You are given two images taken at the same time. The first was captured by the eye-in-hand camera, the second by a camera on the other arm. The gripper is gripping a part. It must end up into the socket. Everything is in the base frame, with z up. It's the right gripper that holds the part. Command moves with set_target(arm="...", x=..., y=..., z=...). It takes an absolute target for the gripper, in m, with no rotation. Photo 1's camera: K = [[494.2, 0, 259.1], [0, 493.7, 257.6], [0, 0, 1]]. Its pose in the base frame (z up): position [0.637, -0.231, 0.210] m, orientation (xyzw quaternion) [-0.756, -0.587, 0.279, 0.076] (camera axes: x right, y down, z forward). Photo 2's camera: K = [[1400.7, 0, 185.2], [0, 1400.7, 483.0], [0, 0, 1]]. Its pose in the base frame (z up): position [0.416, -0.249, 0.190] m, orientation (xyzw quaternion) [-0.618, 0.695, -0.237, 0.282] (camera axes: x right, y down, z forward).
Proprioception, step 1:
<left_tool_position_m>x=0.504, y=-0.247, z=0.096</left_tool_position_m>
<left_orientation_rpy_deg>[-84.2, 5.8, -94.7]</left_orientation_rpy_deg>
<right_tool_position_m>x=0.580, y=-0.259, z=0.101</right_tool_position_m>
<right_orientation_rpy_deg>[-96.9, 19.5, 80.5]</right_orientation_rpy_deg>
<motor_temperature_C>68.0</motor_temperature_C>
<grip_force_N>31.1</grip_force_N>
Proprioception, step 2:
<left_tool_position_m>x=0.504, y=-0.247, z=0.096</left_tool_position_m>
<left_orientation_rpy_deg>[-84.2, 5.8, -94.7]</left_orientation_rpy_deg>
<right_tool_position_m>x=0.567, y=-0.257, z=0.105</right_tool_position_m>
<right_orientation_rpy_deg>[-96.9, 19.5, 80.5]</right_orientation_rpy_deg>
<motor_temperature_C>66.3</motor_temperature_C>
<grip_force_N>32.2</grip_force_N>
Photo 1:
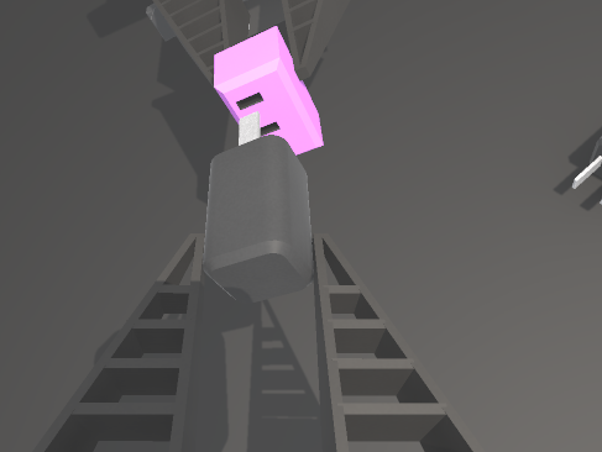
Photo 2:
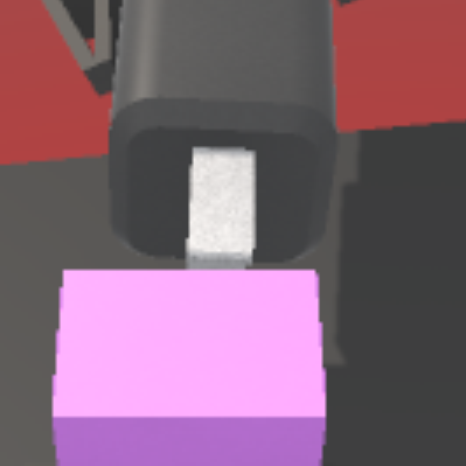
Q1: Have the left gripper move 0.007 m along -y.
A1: set_target(arm="left", x=0.504, y=-0.254, z=0.096)

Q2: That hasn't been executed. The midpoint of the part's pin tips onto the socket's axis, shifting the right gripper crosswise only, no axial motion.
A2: set_target(arm="right", x=0.567, y=-0.257, z=0.105)
